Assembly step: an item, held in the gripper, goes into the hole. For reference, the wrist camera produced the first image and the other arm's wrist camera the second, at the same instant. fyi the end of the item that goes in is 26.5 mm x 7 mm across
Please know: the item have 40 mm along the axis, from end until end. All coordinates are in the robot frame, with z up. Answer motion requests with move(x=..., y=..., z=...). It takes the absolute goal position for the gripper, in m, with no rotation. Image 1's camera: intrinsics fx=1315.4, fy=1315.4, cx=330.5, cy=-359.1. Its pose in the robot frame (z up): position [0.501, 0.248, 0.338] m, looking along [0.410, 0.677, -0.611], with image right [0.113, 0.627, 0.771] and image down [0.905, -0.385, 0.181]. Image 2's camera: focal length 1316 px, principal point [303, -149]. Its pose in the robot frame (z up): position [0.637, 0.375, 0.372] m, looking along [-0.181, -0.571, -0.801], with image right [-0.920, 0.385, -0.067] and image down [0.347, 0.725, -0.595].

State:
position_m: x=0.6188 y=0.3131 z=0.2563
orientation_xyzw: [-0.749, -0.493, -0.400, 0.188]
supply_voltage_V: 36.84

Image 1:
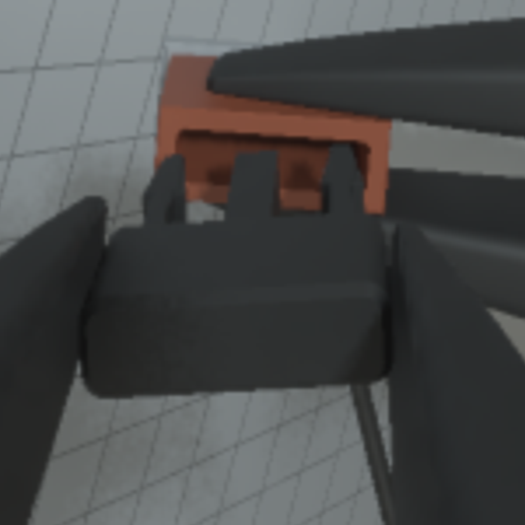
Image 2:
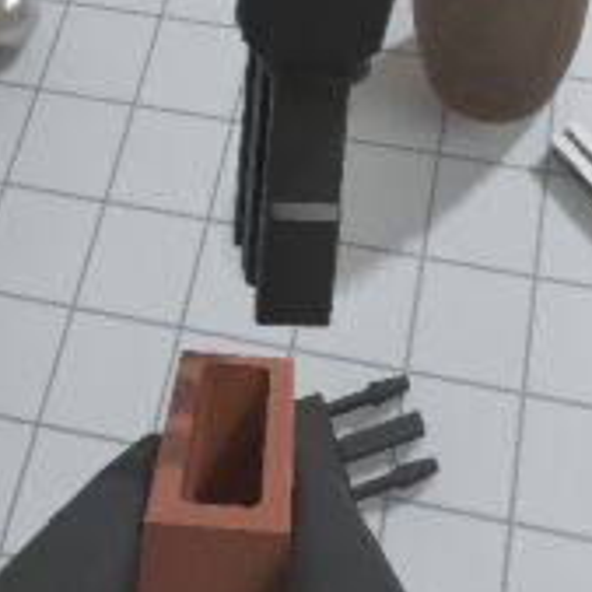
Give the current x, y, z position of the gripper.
x=0.6188 y=0.3131 z=0.2563
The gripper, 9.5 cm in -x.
move(x=0.5238, y=0.3131, z=0.2563)
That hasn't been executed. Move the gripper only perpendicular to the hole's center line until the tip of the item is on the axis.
move(x=0.6224, y=0.3128, z=0.2583)
